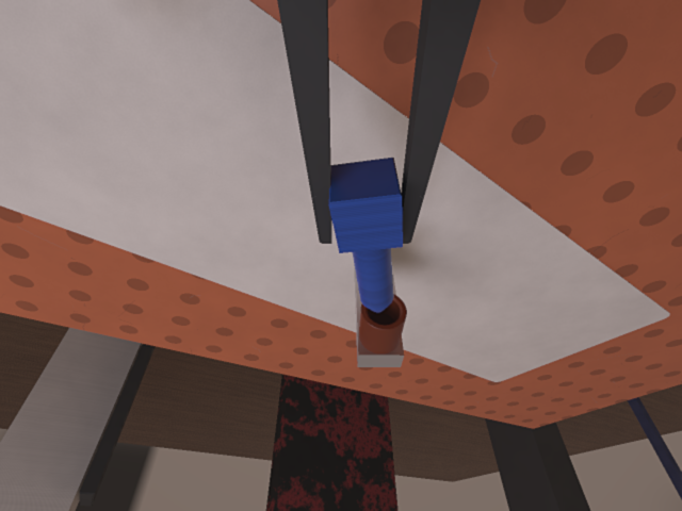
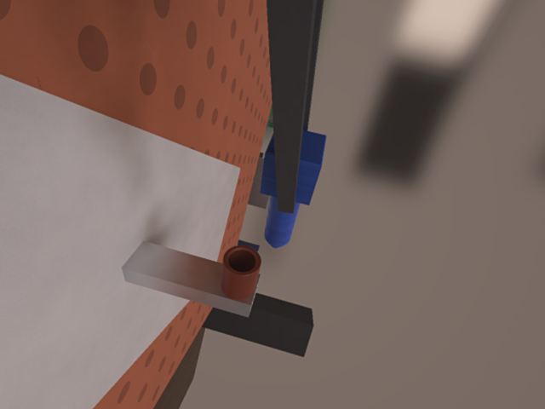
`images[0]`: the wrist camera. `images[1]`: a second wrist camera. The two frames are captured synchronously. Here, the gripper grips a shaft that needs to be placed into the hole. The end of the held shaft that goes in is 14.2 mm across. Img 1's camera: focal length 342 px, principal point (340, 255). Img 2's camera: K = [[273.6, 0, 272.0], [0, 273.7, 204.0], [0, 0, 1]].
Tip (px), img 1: (378, 307)
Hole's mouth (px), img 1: (383, 309)
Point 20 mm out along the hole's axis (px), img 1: (387, 287)
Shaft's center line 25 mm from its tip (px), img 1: (373, 270)
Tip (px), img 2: (275, 244)
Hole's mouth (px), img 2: (242, 259)
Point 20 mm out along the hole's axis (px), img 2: (245, 238)
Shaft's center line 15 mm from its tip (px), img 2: (279, 228)
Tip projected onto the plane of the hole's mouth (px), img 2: (267, 275)
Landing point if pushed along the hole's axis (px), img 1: (373, 339)
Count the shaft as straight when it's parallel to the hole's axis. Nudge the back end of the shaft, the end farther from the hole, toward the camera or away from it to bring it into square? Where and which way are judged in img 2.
Away from it
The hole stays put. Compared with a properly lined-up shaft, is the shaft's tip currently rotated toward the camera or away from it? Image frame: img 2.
The tip is rotated 8° away from the camera.
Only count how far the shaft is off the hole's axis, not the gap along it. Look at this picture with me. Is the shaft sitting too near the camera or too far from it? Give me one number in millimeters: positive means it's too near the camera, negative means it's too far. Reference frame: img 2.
+8.3 mm
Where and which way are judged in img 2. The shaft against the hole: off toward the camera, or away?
toward the camera
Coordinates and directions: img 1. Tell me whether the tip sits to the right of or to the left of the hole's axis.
Left
